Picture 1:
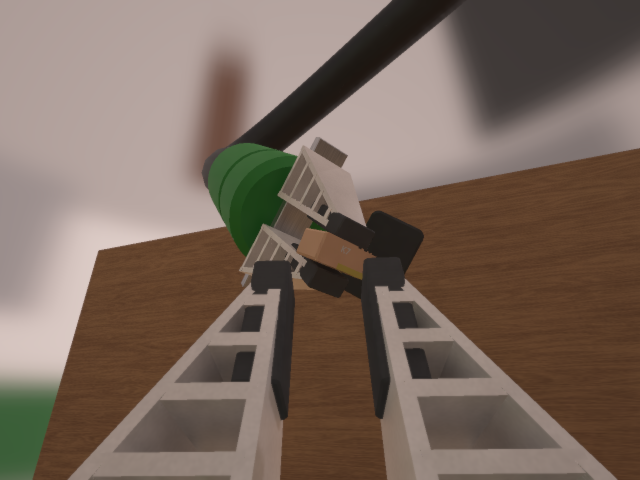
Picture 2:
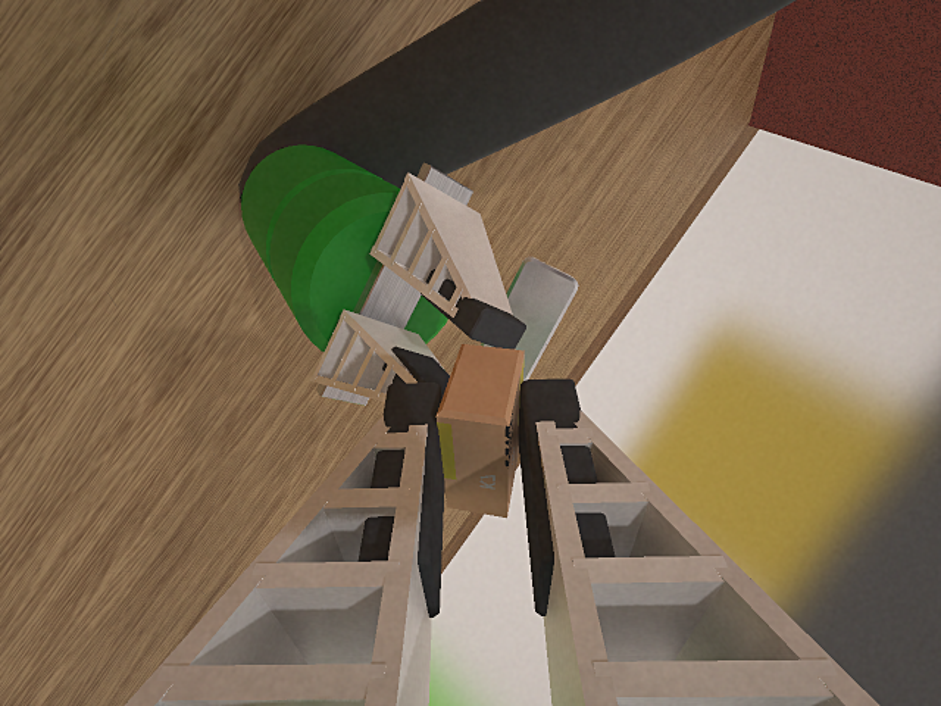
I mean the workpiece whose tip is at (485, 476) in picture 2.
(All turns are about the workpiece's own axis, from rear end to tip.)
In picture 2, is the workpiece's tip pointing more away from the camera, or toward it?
Away
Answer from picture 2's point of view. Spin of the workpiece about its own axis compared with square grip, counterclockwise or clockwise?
Clockwise
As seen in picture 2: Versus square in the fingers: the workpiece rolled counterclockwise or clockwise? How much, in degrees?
12° clockwise
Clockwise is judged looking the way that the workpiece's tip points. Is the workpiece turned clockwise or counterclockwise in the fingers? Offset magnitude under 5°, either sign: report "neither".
Clockwise
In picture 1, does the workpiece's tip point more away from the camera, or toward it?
Toward
